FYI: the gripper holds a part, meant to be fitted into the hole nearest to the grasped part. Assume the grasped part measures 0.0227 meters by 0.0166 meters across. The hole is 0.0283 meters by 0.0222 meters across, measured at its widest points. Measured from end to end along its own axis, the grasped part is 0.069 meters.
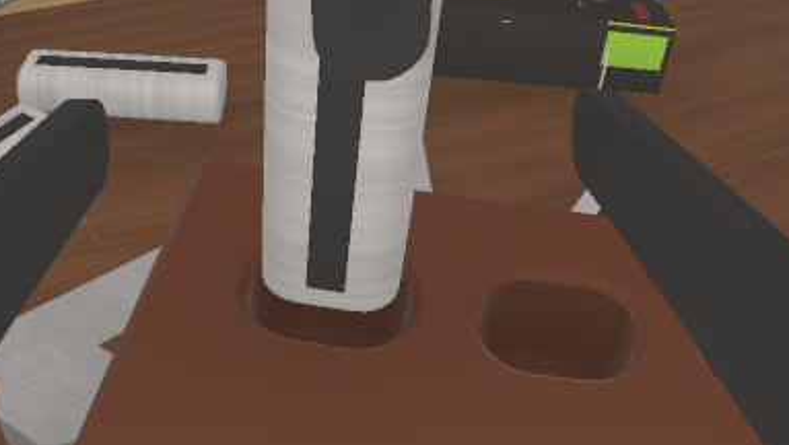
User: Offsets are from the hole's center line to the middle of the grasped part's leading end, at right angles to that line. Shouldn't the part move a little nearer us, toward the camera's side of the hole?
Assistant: No
